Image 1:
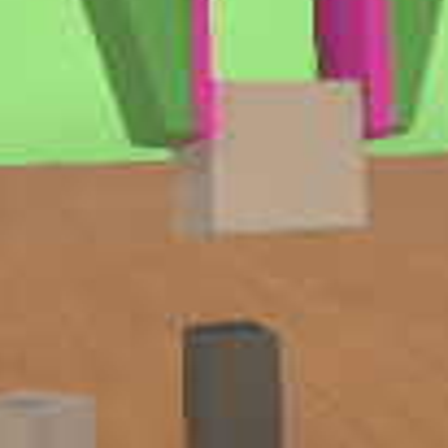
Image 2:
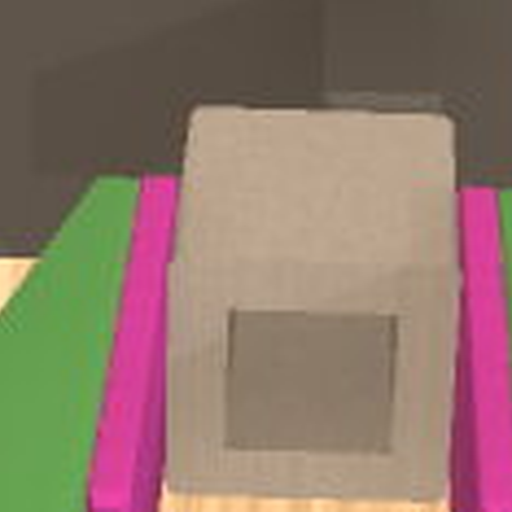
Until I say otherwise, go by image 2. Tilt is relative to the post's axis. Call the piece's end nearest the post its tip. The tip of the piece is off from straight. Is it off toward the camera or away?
toward

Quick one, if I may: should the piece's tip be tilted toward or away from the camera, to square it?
Away

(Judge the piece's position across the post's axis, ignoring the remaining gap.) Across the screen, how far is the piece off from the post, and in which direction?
4.3 mm to the left

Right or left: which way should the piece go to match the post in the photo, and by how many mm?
Right, 4.3 mm

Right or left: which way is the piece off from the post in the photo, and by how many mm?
Left, 4.3 mm
